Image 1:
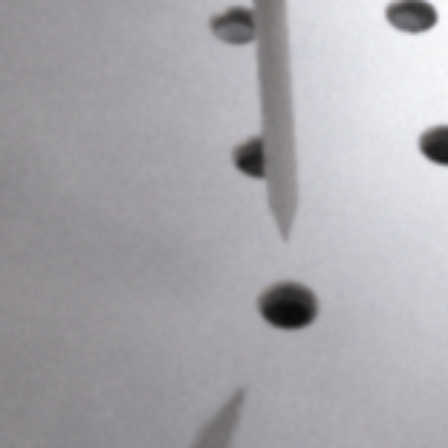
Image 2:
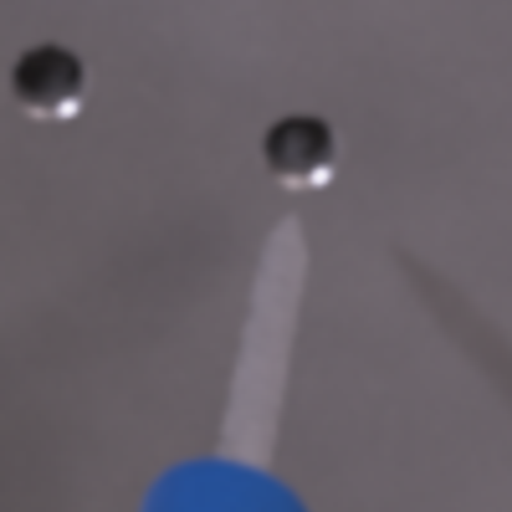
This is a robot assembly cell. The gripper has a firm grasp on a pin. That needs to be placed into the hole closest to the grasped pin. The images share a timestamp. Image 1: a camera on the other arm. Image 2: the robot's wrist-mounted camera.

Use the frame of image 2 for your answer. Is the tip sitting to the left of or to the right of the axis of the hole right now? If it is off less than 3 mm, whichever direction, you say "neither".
neither

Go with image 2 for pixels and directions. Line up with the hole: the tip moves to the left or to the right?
Right

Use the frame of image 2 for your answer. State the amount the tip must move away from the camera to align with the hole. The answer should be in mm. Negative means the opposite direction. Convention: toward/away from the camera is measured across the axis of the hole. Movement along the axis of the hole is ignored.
0.7

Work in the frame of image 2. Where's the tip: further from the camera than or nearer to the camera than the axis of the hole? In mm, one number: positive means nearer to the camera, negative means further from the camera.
0.7

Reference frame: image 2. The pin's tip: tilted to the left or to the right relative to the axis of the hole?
Right
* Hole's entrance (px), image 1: [288, 305]
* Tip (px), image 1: [286, 241]
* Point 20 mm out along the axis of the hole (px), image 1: [301, 186]
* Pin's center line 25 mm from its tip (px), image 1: [272, 41]
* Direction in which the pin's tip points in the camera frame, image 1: [0.11, 0.81, 0.57]
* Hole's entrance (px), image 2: [300, 151]
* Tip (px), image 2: [292, 213]
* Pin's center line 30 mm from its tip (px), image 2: [239, 477]
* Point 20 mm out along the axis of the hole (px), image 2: [345, 305]
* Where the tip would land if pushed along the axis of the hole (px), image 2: [275, 150]
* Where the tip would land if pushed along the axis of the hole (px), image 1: [280, 291]
